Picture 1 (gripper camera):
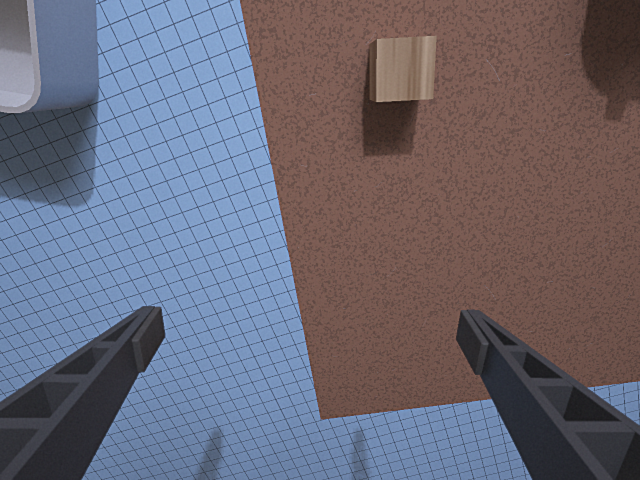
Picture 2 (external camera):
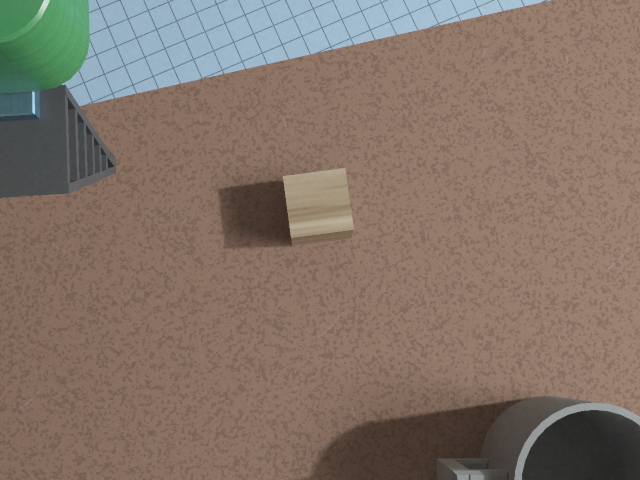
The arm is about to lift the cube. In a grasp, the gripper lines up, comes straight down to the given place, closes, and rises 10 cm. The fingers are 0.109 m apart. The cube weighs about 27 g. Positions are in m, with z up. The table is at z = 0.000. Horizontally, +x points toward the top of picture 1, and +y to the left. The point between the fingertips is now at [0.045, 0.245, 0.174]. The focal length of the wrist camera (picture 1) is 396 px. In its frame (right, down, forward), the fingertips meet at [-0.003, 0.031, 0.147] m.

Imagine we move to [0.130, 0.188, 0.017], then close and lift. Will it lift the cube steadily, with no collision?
Yes
